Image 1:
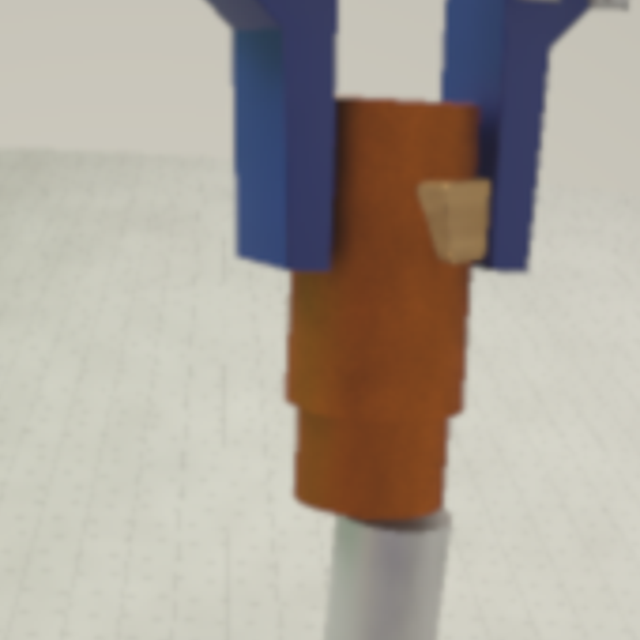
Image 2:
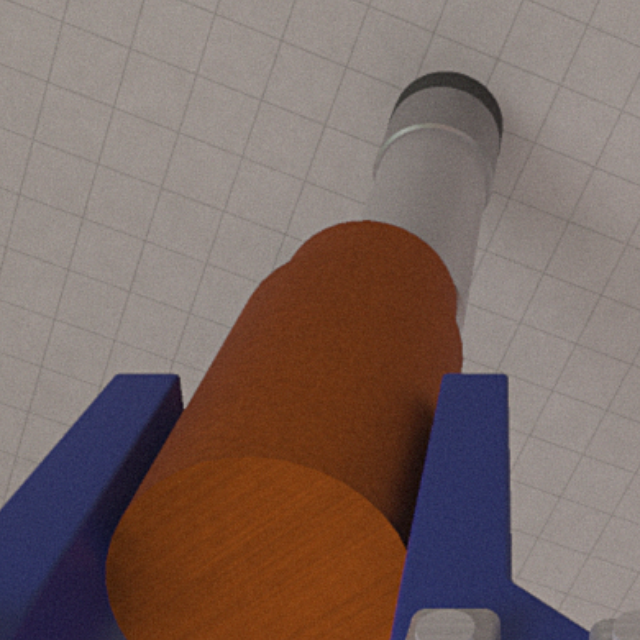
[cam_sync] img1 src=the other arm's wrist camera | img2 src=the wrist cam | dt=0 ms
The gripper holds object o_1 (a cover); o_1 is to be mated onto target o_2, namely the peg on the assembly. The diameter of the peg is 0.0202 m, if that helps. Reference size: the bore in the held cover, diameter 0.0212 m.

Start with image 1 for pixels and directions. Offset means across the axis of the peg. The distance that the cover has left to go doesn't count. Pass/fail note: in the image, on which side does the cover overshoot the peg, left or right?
Left
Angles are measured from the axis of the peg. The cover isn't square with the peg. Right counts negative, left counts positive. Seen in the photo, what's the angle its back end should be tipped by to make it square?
-2°
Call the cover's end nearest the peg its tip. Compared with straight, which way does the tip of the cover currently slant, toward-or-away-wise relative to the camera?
Toward the camera
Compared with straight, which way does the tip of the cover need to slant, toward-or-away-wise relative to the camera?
Away from the camera
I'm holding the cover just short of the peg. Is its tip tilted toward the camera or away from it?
Toward the camera.
